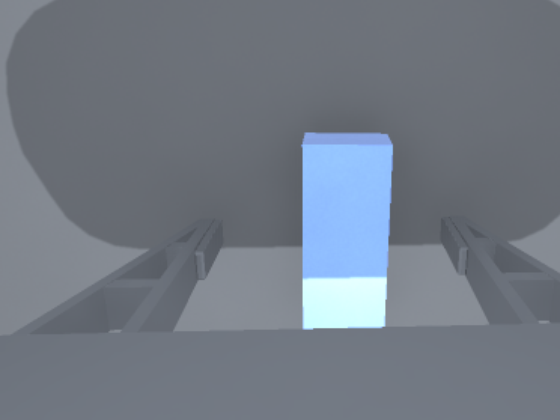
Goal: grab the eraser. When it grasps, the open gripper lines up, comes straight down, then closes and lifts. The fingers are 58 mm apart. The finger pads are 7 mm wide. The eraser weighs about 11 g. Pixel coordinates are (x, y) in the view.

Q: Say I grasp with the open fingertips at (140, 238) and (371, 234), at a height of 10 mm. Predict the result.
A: A finger hits the eraser on the way in.
